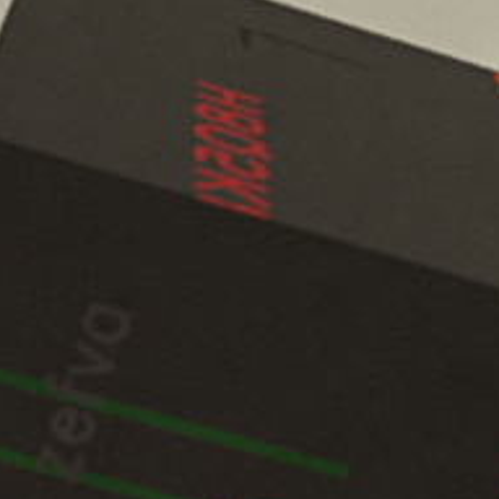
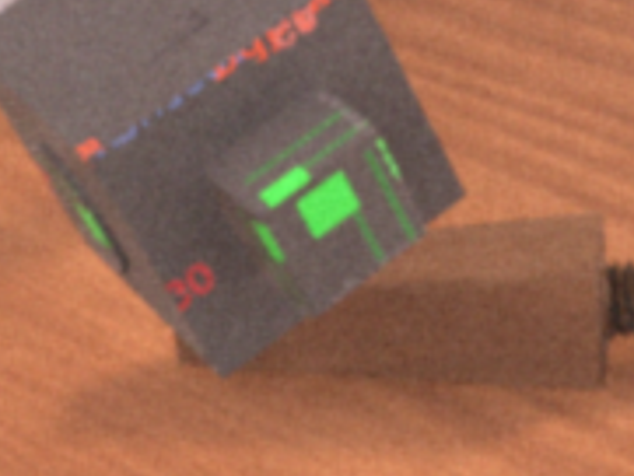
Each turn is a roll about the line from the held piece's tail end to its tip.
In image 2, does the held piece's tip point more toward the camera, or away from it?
Toward
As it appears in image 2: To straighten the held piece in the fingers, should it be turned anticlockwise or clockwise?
Clockwise
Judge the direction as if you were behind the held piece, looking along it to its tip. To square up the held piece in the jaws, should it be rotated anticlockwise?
Yes
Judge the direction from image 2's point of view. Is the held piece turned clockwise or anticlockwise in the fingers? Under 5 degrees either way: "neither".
Anticlockwise
